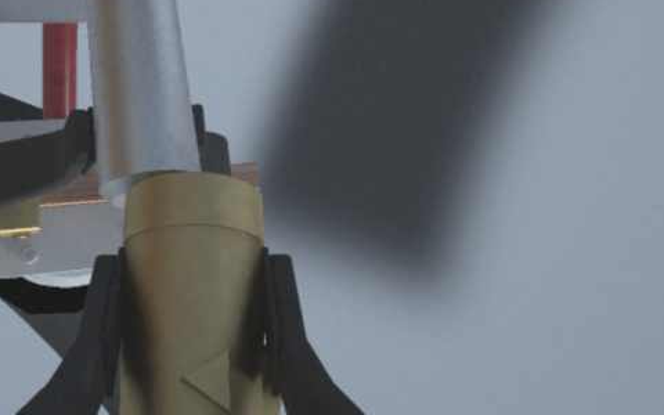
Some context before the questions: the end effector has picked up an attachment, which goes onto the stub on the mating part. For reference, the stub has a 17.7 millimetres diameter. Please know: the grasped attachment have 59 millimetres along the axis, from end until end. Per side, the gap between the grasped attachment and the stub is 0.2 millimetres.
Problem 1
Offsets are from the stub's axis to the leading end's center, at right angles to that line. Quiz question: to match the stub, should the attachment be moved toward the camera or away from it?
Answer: Away from it
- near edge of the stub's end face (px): (149, 187)
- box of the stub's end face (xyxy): [111, 185, 191, 208]
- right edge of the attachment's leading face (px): (261, 198)
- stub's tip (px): (152, 197)
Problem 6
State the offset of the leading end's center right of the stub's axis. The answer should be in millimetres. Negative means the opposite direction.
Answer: 6.8
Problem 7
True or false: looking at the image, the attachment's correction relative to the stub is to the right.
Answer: False
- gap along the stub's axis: 2.2 mm
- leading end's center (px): (193, 198)
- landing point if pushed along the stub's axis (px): (191, 185)
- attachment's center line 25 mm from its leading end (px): (193, 371)
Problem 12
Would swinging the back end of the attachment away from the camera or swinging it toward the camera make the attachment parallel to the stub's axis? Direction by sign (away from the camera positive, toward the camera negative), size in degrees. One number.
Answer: 8
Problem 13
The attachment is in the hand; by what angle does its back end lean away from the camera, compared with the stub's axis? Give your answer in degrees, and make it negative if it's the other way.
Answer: -8
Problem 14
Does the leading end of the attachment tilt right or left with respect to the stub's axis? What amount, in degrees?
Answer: right, 8 deg
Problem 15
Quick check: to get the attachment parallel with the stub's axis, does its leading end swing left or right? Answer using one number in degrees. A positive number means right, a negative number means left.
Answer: -8
